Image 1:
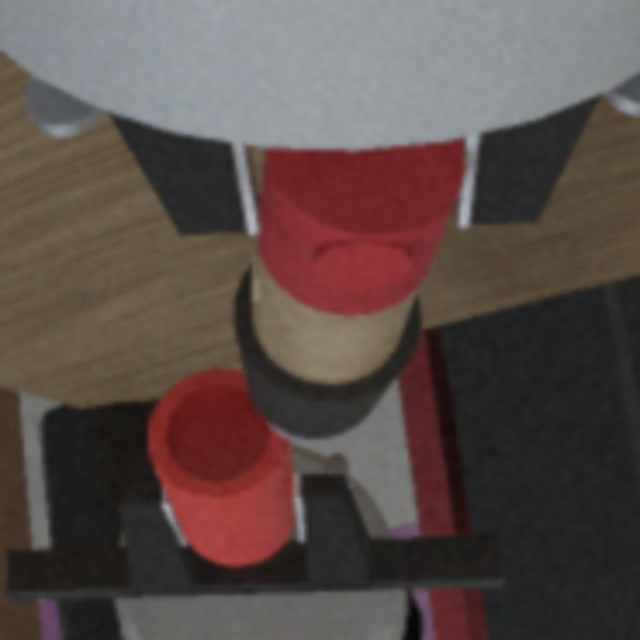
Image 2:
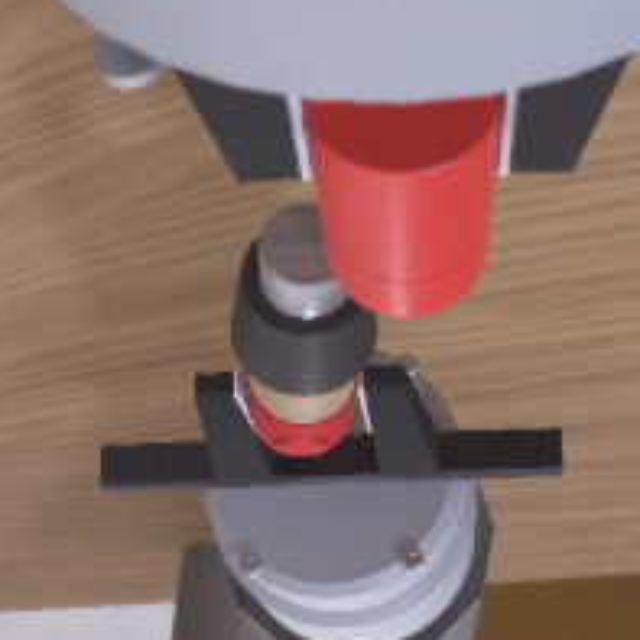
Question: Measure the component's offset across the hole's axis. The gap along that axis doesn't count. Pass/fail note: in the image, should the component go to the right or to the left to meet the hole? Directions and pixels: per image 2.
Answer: To the right
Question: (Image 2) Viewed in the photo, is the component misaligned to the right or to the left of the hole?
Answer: Left
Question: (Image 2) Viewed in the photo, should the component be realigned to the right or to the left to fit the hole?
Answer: Right
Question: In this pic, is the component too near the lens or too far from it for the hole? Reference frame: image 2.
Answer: Too far
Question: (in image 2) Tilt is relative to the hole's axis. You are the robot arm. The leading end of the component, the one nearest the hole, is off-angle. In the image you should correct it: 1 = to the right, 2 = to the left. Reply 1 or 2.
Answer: 2
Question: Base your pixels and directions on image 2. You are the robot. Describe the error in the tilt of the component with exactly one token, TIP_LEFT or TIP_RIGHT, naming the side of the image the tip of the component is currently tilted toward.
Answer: TIP_RIGHT
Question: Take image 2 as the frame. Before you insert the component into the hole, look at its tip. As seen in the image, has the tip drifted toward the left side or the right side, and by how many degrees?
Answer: The right side, 6 degrees
